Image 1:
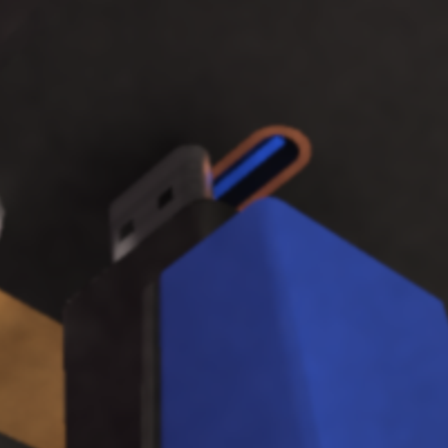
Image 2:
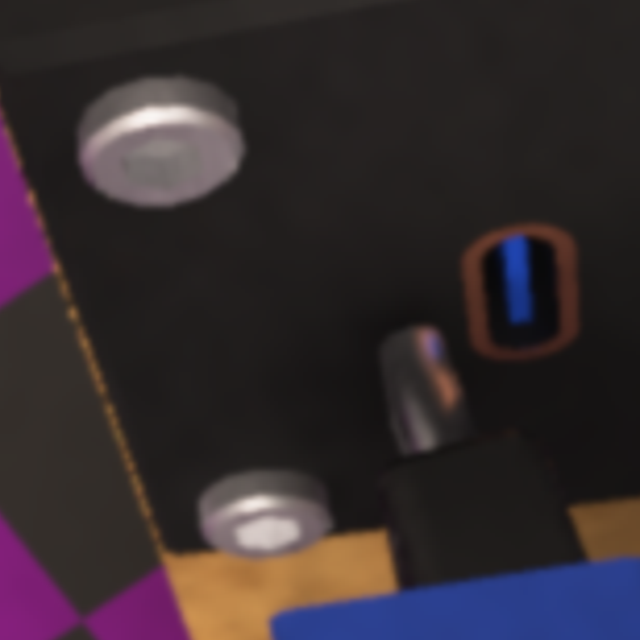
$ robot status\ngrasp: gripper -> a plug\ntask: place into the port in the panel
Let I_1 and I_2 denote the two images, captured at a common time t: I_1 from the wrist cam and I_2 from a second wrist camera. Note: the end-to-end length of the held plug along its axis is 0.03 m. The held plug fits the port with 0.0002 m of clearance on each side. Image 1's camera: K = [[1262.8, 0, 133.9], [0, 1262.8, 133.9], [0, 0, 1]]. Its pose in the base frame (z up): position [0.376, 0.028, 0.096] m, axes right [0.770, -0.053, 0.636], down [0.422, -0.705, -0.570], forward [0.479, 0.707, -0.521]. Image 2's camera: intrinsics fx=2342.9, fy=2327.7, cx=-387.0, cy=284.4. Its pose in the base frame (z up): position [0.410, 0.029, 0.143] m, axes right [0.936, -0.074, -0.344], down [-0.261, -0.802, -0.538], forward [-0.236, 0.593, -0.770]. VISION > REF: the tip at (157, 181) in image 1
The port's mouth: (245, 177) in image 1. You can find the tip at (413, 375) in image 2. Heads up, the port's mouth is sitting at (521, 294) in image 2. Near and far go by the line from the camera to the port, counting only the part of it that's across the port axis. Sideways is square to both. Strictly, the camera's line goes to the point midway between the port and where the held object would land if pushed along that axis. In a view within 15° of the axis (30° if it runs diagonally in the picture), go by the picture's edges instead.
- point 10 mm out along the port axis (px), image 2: (568, 510)
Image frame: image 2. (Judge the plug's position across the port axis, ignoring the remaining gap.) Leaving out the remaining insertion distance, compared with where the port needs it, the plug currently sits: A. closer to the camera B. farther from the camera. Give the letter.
B
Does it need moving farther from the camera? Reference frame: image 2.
No.
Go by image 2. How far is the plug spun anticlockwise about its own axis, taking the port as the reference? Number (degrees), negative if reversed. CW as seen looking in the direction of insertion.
0
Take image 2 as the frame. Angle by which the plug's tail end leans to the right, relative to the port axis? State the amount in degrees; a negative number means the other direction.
8
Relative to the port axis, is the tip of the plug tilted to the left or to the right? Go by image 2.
left
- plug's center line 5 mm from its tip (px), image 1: (163, 243)
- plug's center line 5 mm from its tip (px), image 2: (449, 476)
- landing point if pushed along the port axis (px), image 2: (409, 350)
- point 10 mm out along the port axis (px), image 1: (249, 294)
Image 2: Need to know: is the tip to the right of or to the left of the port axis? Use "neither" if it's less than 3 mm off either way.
left
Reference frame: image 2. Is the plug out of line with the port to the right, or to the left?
left
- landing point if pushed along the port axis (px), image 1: (158, 168)
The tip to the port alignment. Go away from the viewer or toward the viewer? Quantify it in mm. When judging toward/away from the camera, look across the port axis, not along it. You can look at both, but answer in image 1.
away, 1 mm
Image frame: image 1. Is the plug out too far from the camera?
No
